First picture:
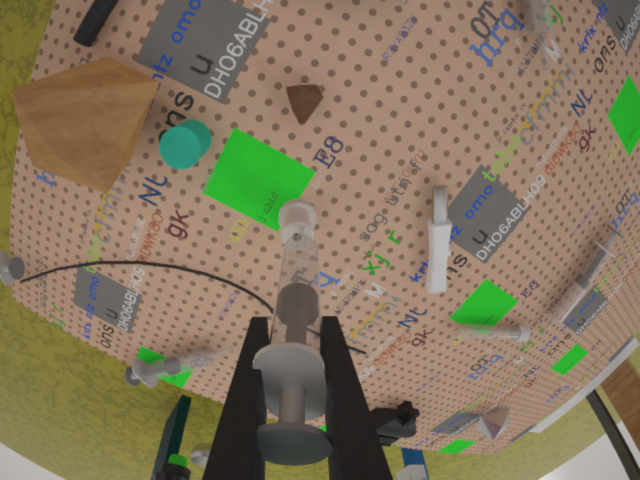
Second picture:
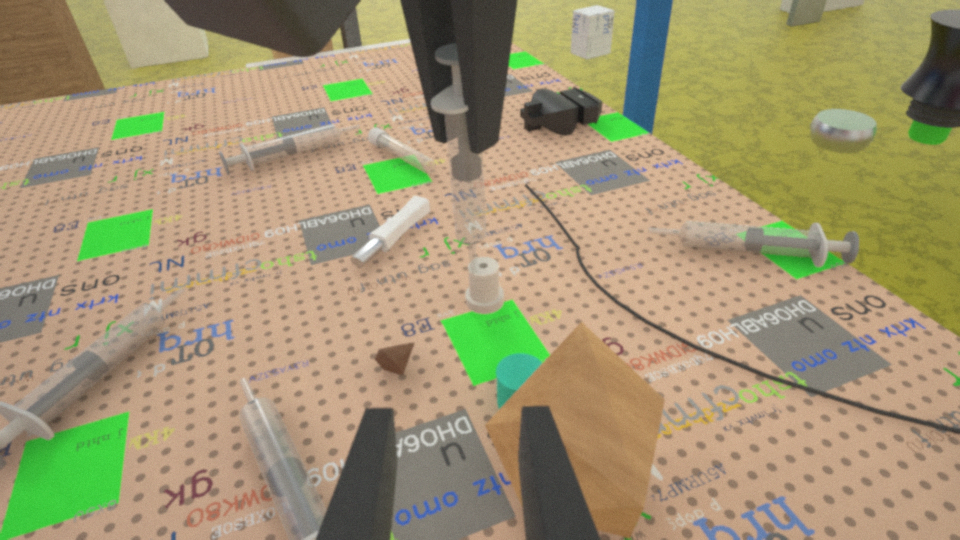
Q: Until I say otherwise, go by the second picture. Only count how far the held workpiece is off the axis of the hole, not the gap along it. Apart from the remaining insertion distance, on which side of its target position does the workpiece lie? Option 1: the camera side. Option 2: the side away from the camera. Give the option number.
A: 1
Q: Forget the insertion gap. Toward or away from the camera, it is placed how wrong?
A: Too much toward the camera
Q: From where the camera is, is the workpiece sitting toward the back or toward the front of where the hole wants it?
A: front
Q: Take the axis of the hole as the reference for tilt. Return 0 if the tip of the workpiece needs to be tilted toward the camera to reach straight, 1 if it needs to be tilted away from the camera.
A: 0
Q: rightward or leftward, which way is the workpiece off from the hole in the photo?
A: leftward
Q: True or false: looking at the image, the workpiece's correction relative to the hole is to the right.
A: True
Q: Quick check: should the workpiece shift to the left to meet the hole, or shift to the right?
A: It should shift to the right.
